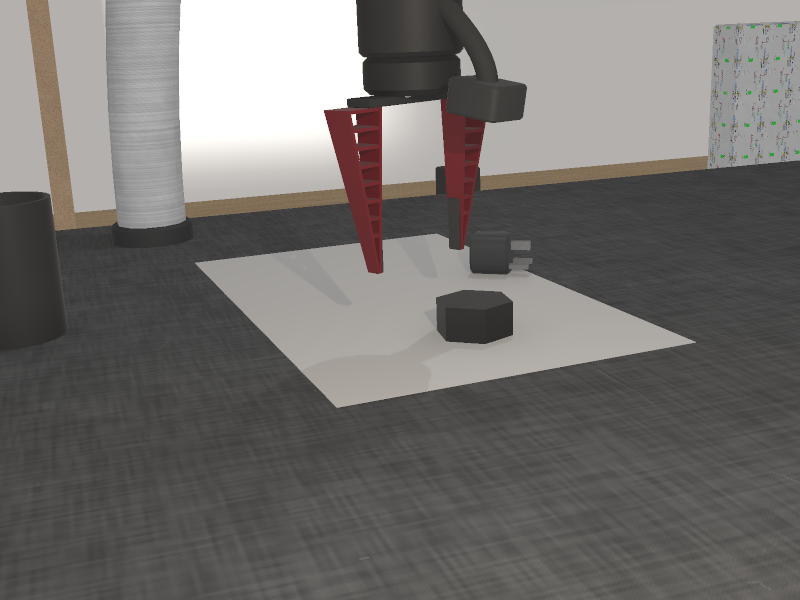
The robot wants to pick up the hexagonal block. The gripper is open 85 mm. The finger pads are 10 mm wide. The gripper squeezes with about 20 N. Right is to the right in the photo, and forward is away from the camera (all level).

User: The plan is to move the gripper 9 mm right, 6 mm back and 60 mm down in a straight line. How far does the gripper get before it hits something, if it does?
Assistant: About 55 mm
